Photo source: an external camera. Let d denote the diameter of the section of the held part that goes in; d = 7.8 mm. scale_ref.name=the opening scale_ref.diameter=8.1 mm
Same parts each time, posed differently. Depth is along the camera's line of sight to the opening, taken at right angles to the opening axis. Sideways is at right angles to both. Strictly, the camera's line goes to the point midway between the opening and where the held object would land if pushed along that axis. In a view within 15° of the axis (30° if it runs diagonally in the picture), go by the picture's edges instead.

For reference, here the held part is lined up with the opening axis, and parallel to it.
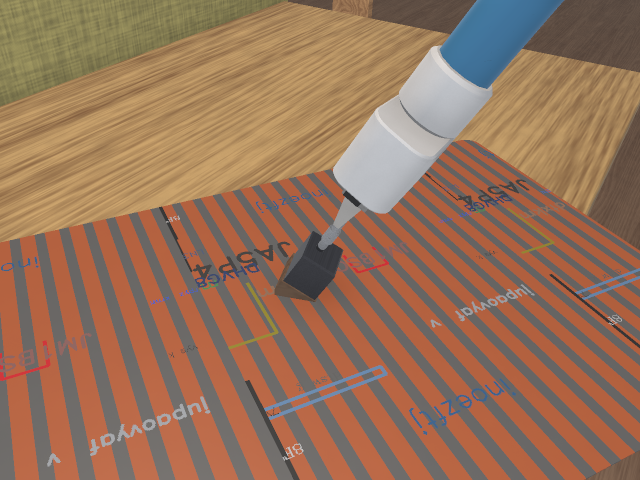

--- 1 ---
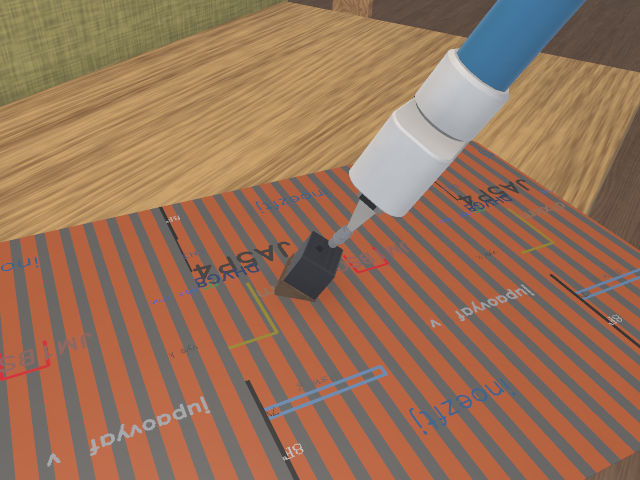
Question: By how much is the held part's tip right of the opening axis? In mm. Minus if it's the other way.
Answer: 5
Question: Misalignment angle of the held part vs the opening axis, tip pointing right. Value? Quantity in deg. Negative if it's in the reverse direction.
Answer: -8

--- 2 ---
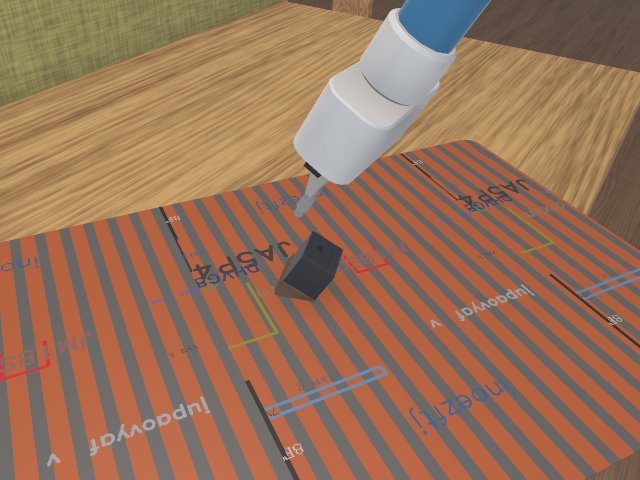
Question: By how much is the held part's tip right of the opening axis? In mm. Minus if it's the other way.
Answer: -33
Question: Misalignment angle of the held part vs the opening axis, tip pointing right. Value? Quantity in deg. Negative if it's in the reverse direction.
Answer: 0

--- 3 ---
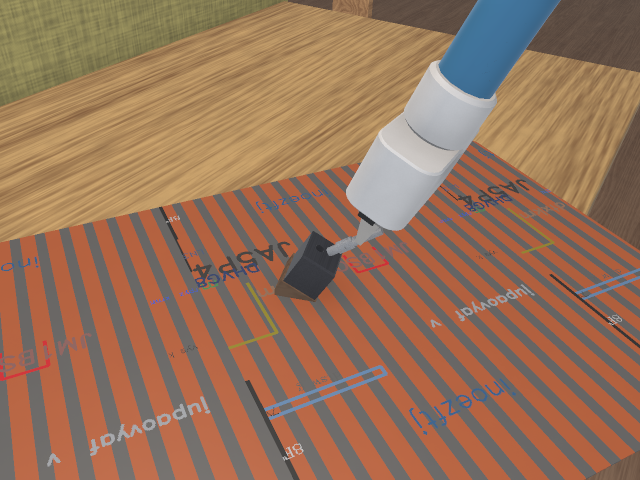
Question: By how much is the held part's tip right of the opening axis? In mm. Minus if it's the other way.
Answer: 8
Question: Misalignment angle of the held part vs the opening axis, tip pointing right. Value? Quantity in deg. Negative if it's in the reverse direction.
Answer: -27

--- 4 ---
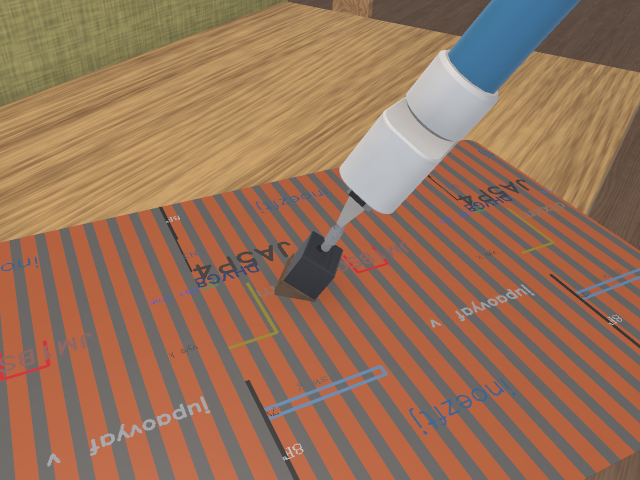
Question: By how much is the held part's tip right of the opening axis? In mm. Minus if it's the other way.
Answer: 3

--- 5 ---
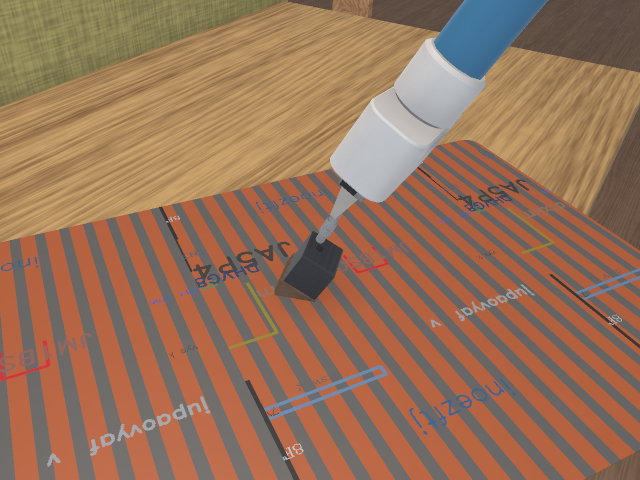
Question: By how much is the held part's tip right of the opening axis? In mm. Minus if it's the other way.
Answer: -5
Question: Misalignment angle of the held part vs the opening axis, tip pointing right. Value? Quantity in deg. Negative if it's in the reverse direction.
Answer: 4

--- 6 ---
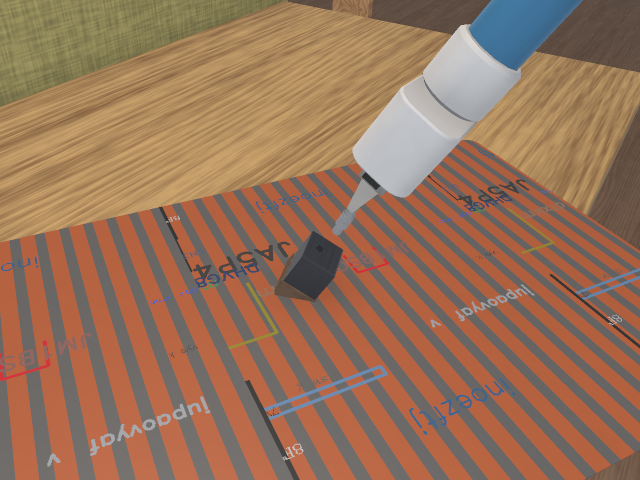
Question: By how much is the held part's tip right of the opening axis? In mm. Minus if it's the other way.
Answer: 2
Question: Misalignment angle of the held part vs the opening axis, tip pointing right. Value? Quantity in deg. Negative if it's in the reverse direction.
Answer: 2

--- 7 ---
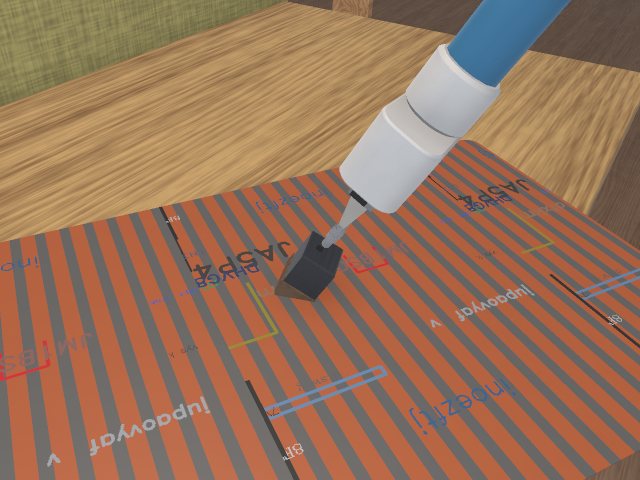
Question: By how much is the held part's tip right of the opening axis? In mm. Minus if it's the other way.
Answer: 1
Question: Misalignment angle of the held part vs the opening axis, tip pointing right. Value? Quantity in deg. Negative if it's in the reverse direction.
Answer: -3
